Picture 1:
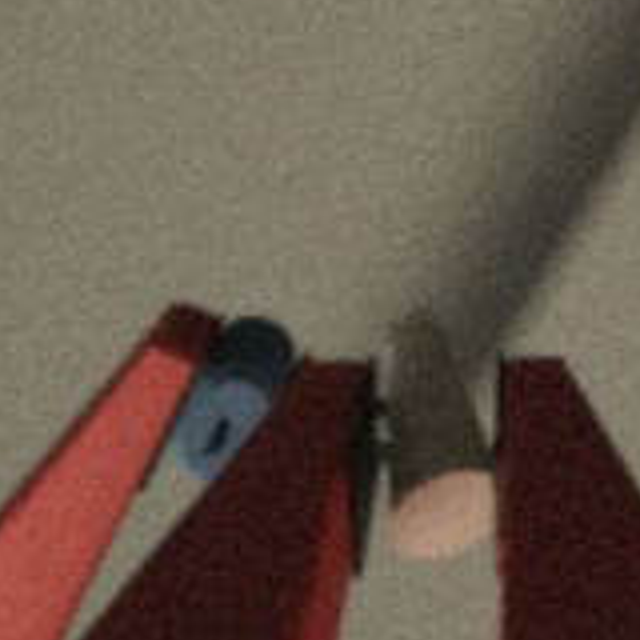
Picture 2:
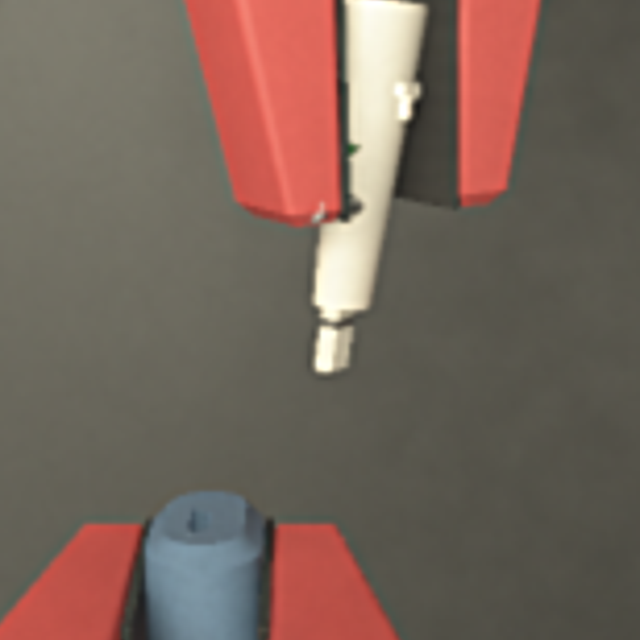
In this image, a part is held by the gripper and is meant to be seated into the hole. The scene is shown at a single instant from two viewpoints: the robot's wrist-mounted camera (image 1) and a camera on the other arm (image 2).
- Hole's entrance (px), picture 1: [218, 437]
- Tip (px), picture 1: [413, 315]
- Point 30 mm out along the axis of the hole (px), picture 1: [174, 574]
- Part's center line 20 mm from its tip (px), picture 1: [428, 404]
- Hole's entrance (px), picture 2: [200, 521]
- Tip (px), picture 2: [333, 367]
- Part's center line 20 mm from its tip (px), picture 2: [358, 190]
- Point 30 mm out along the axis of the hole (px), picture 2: [192, 206]
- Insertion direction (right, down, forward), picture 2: [0.00, 0.95, 0.31]
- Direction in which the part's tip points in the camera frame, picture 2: [-0.13, 0.94, 0.31]
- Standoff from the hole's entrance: 8 mm
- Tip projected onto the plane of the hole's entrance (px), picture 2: [333, 431]
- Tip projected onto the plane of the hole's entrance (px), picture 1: [415, 289]
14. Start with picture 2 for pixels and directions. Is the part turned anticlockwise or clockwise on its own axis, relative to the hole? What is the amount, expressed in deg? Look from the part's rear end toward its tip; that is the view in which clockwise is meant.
31° clockwise
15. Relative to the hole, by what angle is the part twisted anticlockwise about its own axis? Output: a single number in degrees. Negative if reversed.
-31
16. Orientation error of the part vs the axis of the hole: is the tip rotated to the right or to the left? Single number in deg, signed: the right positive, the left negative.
-7
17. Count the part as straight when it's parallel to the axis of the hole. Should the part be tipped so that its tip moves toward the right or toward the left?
Its tip should move toward the right.
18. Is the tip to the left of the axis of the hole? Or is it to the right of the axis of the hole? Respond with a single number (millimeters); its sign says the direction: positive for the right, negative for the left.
14
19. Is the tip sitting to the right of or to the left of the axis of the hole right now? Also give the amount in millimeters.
14 mm right
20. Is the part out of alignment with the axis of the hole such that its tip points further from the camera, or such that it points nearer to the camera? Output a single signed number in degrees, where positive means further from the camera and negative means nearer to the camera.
0
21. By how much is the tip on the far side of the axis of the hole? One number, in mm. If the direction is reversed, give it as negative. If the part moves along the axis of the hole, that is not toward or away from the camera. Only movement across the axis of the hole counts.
29
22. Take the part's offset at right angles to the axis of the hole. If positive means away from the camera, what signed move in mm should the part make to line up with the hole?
-29 mm
